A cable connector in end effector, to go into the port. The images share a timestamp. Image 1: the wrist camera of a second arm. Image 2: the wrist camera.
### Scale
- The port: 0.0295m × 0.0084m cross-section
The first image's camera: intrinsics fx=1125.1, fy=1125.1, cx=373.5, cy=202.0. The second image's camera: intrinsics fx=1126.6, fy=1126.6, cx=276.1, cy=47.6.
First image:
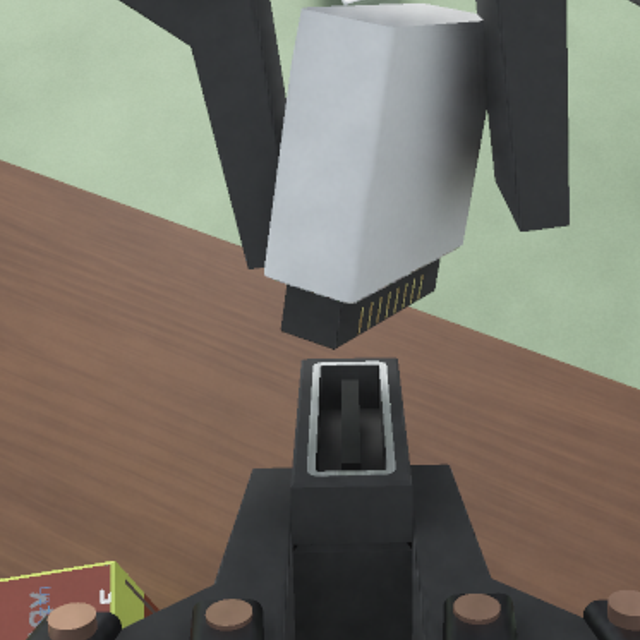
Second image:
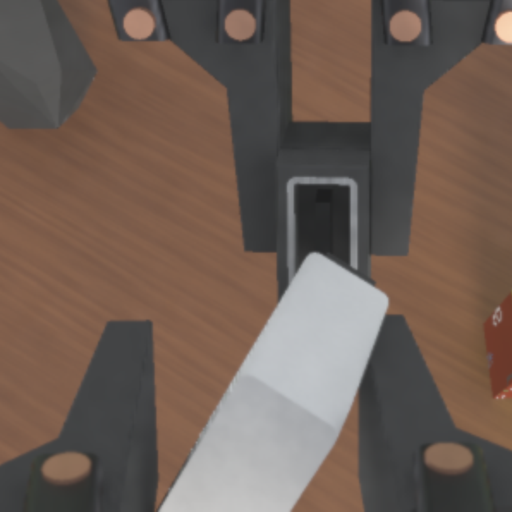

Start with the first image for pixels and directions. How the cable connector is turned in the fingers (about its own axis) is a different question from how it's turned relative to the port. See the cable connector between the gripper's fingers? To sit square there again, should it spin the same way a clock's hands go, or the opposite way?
It should spin the opposite way to a clock's hands, by 29°.
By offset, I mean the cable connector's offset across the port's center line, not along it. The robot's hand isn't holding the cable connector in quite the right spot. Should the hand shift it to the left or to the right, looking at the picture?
It should shift it to the left.
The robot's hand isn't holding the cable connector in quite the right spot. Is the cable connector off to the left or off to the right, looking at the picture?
It's off to the right.
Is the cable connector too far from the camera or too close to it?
Too far from the camera, by 4.9 mm.
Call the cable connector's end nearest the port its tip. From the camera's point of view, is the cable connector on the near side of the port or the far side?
The far side.
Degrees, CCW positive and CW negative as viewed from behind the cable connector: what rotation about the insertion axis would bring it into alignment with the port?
29°
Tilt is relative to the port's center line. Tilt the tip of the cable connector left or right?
Right
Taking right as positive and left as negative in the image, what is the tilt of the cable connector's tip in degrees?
-9°
